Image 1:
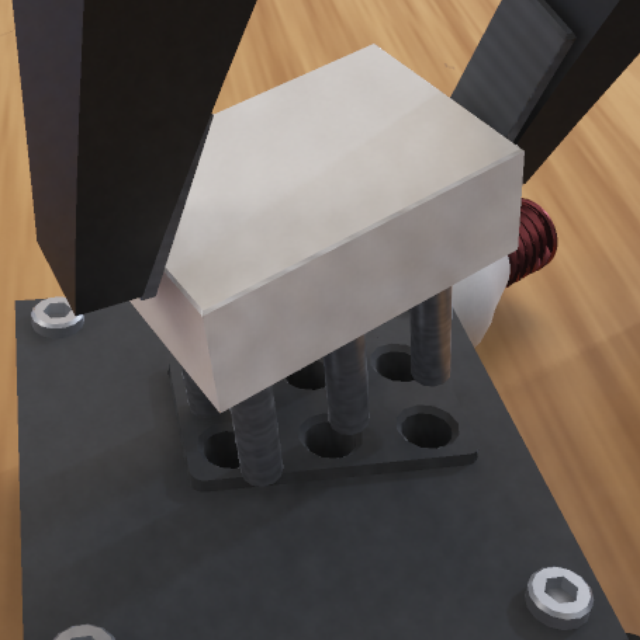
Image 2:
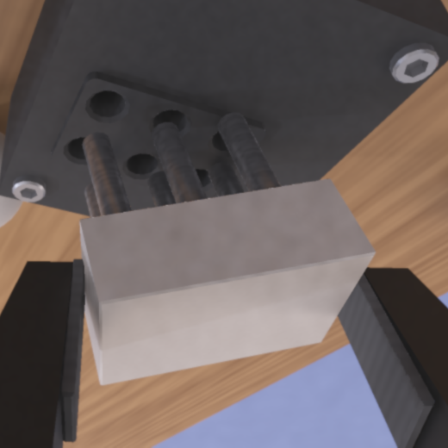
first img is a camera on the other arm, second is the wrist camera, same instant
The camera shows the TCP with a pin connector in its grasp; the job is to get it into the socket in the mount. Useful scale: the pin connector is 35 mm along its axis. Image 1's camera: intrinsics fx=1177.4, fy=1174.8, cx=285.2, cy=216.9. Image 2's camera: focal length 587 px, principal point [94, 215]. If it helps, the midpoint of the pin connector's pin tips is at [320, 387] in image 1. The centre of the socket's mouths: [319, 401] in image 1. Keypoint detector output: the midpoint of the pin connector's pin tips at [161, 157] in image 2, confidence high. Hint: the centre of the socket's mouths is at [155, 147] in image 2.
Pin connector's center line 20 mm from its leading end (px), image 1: [309, 266]
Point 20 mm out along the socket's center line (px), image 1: [333, 267]
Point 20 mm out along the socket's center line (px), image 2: [161, 236]
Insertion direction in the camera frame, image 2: [0.01, -0.80, 0.59]
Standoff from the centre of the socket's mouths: 3.4 mm
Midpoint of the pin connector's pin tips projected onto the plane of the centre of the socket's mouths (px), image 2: [160, 143]
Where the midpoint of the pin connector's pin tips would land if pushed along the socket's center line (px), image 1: [317, 408]
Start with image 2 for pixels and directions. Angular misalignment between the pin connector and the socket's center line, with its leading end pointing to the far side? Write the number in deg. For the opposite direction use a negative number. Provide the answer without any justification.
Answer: 1
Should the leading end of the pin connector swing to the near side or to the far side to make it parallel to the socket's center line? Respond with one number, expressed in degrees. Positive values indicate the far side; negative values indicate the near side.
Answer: -1
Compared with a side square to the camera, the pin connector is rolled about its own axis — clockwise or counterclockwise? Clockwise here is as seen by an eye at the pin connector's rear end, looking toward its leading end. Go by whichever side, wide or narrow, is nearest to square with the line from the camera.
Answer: Clockwise
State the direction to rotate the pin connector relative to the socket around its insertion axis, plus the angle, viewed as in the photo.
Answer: clockwise, 21°
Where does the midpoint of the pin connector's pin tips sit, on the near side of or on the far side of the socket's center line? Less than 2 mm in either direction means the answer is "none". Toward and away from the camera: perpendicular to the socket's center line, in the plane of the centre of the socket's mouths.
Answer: none
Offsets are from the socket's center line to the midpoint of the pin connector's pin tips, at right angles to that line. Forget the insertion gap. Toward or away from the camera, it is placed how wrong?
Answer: Too much toward the camera
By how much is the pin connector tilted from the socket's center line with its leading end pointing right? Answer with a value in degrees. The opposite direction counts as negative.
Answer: -12
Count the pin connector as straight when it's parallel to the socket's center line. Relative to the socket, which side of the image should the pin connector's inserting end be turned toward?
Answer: Right
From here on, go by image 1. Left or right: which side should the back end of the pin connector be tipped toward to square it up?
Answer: Right
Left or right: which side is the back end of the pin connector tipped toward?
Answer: Left
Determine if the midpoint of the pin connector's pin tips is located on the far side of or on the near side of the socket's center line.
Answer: Near side
